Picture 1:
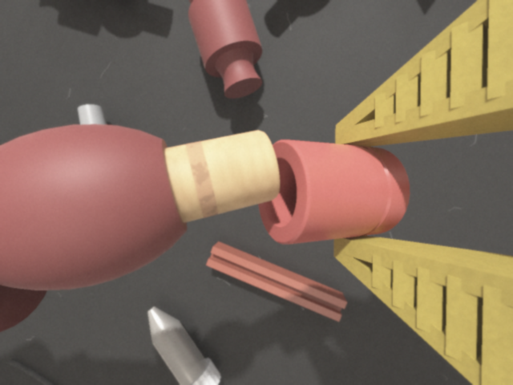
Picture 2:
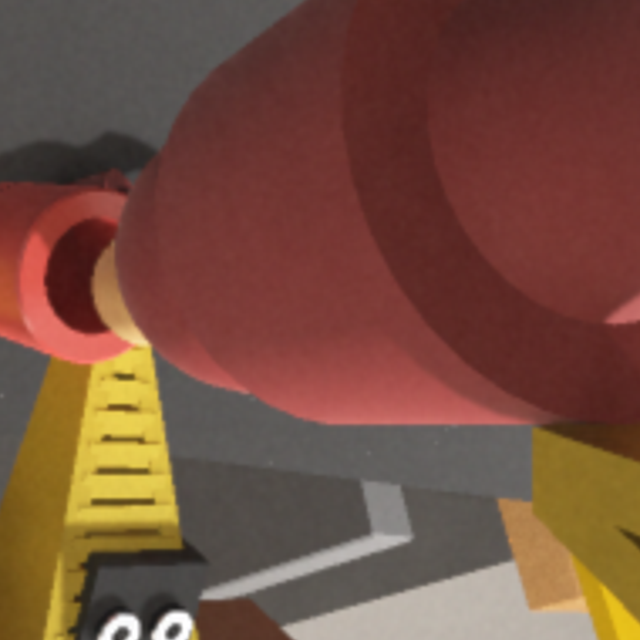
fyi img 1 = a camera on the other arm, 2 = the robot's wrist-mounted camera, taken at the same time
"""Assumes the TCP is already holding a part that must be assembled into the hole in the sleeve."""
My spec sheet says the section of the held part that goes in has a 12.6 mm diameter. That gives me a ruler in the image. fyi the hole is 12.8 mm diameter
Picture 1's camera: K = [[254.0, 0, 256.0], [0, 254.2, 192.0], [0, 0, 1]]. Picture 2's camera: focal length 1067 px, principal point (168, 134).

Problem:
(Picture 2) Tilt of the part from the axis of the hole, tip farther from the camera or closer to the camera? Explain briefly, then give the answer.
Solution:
Tip at (145, 287)
50 mm back along its center line: (397, 201)
If it were straight, that would be at (515, 370)
The difference has a component of 120.5 px closer to the camera
At about 10.17 px/mm, that's 120.5 / 10.17 = 11.8 mm
Its rear end leans asin(11.8 / 50) = 14° that way, so its tip points farther from the camera
Final answer: farther
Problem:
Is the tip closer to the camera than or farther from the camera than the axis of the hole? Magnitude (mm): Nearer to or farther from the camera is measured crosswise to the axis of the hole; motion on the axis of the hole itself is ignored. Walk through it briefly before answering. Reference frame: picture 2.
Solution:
Picture 2: tip at (145, 287), hole at (97, 275)
Picture 1: tip at (267, 165), hole at (277, 192)
Let g be the gap along the axis, d the offset away from picture 2's camera, and s the offset downward in picture 2
s ≈ 0.1 mm
In picture 2 it looks 5.5 mm out along the axis: 0.49 g + 0.87 d = 5.5
In picture 1 it looks 1.8 mm out along the axis: 0.87 g - 0.04 d - 0.48 s = 1.8
Solving: g = 2.4 mm, d = 5.0 mm
Final answer: 5.0 mm farther
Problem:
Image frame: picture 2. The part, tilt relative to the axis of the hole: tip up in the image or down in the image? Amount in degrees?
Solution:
11° down
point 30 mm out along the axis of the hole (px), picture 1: (86, 195)
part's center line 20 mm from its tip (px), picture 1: (152, 191)
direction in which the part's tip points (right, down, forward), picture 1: [0.95, -0.23, 0.20]
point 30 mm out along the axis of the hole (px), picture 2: (266, 313)
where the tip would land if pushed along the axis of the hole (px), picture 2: (134, 285)
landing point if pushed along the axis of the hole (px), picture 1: (279, 165)
